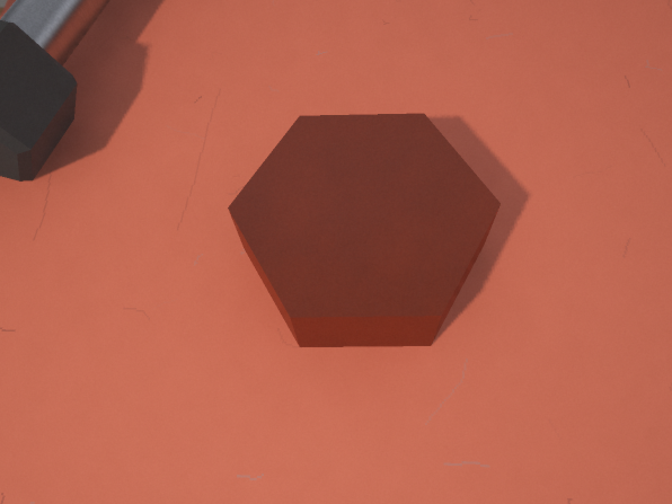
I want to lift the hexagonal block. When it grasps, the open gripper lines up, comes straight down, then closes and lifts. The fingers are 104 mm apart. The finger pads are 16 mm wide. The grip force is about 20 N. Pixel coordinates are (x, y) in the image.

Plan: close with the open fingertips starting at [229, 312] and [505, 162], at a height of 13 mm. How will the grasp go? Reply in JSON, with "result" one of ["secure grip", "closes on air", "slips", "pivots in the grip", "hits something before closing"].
{"result": "secure grip"}
